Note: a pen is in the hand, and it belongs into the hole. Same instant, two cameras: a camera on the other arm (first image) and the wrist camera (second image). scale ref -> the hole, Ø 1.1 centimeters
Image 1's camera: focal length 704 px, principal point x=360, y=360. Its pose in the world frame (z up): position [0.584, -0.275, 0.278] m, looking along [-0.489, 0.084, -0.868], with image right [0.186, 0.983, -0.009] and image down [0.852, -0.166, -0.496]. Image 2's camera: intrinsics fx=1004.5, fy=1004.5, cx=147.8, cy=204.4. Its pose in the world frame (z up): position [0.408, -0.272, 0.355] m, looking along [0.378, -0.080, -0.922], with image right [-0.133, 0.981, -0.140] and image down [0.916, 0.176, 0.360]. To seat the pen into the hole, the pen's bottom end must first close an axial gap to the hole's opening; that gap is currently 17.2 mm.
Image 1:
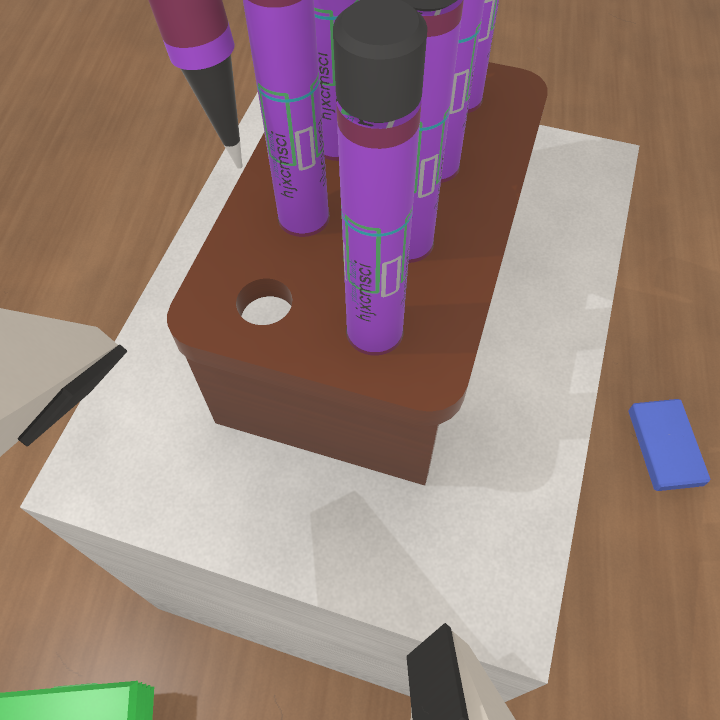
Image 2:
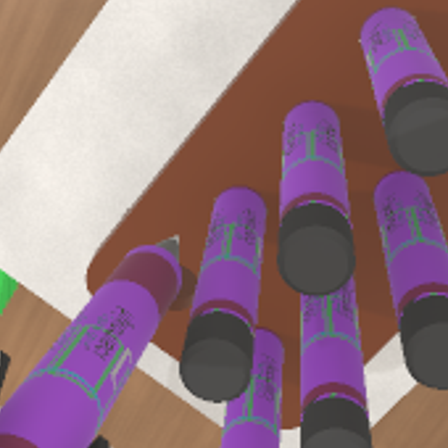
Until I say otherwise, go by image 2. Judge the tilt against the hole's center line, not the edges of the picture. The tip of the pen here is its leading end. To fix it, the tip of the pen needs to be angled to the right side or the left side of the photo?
It needs to be angled to the left side.

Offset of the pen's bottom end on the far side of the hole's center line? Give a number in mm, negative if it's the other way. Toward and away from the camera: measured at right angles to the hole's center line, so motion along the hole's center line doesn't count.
-19

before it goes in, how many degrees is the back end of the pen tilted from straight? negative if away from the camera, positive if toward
+6.0°

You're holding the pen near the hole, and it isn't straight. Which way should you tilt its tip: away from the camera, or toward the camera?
toward
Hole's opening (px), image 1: x=264, y=301
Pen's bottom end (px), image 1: x=239, y=166
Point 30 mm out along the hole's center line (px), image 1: x=240, y=193
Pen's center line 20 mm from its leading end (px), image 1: x=208, y=70
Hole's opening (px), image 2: x=173, y=287
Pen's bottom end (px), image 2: x=176, y=238
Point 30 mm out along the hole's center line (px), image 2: x=154, y=358
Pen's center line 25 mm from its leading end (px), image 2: x=148, y=278
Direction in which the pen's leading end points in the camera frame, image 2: [0.21, -0.24, 0.95]
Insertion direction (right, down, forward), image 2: [0.14, -0.36, 0.92]
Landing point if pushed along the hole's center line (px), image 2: x=186, y=205
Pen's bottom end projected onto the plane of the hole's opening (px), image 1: x=252, y=227
